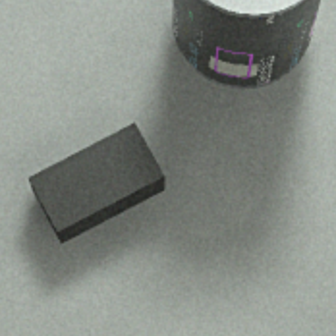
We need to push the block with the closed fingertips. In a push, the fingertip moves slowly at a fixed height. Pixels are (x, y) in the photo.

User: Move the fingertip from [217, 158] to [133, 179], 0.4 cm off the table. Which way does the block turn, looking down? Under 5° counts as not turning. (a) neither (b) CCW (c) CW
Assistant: a
